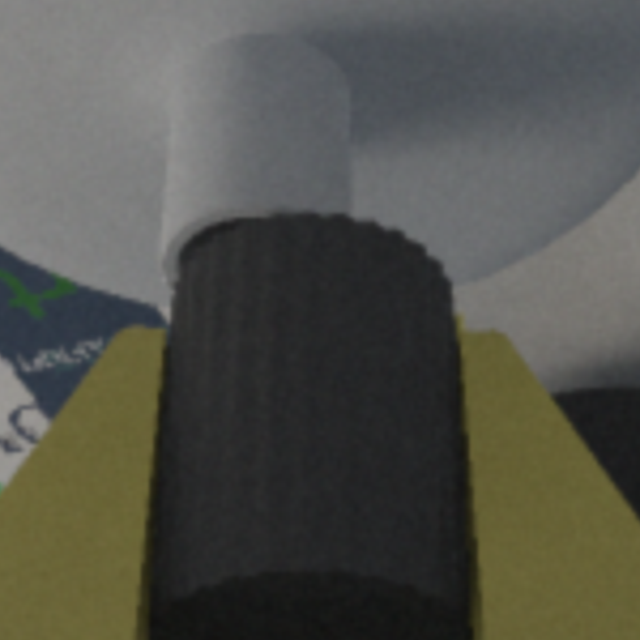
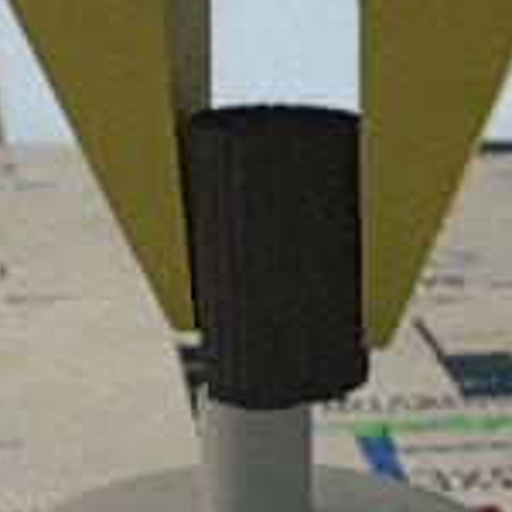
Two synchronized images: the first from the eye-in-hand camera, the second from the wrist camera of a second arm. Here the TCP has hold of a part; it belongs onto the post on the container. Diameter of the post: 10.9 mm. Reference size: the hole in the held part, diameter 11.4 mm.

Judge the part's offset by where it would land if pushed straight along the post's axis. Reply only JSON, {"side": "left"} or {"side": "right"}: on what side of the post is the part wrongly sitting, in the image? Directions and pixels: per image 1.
{"side": "right"}
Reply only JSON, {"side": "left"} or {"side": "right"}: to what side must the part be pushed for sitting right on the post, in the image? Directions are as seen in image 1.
{"side": "left"}
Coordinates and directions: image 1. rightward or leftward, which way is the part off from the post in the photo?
rightward
